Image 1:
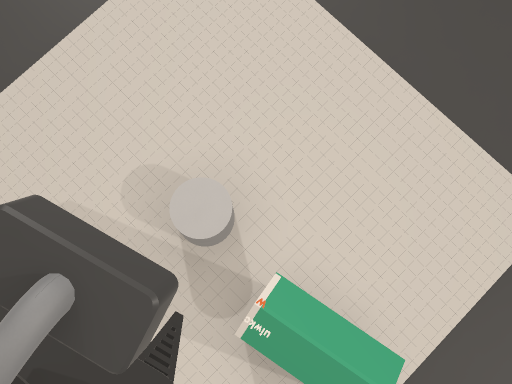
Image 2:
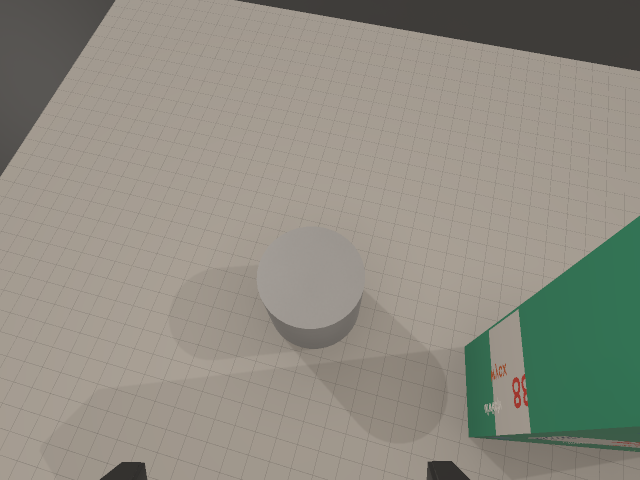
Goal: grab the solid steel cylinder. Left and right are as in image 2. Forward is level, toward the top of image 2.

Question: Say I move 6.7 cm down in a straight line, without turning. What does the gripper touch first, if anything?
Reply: Nothing
